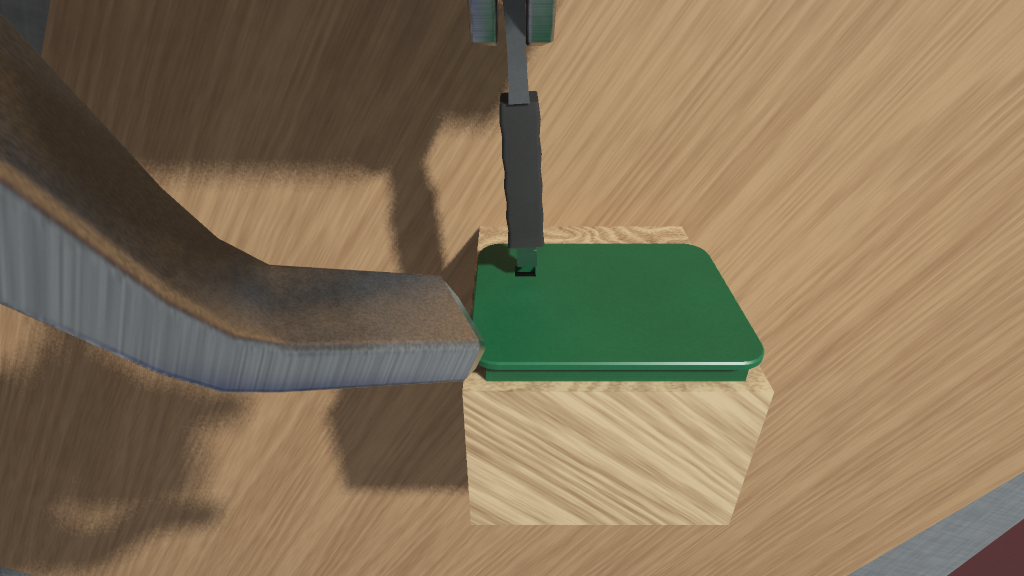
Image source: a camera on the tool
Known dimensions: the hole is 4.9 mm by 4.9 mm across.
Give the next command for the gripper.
Swing the grasped component's back end 3.3° right, pivoting on its tip. Shift the grasped component 1.9 mm away from the camera. Then guide it straight in.
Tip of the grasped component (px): [527, 262]
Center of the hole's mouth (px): [525, 271]
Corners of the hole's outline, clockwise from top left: [515, 266], [535, 266], [535, 276], [515, 276]
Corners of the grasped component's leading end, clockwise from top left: [517, 257], [536, 256], [537, 266], [517, 267]
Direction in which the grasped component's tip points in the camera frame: [0.06, 0.84, 0.54]
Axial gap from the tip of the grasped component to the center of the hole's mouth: 3.7 mm
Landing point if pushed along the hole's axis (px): [526, 275]
